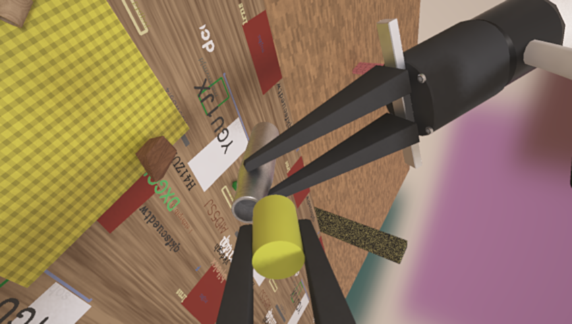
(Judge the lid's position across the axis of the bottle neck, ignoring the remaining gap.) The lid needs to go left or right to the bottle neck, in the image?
Left
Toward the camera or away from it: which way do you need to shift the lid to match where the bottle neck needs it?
Away
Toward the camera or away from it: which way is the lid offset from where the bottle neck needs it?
Toward
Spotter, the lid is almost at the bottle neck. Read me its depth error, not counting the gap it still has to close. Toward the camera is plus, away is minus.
+4.5 mm
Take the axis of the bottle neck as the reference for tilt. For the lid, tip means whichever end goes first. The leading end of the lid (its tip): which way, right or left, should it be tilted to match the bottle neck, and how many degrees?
Right, 7°
